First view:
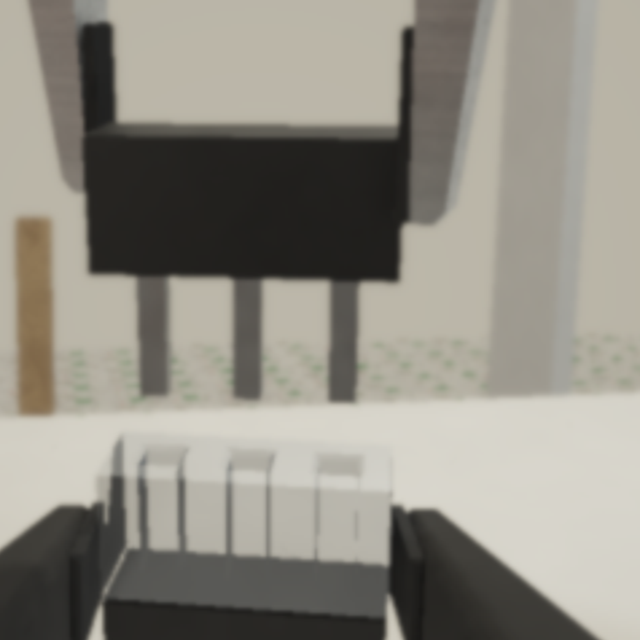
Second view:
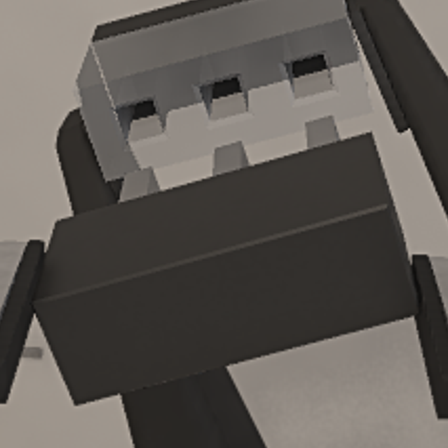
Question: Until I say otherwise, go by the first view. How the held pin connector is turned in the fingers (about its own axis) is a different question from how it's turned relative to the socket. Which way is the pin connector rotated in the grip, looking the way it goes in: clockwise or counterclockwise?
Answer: counterclockwise
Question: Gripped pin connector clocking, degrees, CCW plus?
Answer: +19.8°
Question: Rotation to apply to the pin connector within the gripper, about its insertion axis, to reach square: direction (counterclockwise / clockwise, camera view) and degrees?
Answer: clockwise, 19.8°
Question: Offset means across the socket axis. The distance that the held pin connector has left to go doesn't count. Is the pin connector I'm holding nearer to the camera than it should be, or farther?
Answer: It's nearer than it should be.
